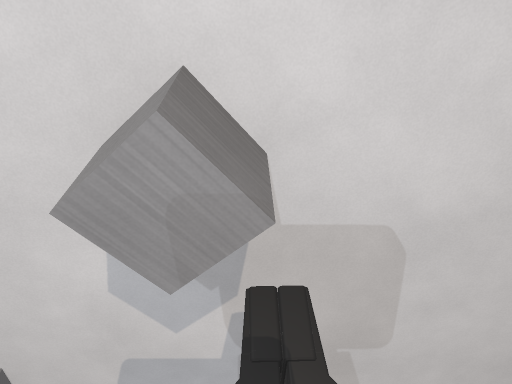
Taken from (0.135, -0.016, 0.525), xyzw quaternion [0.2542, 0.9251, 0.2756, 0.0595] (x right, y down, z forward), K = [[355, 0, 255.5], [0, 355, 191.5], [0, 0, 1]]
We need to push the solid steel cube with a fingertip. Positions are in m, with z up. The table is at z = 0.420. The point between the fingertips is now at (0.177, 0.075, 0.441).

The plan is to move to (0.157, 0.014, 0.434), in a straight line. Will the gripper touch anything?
Yes.
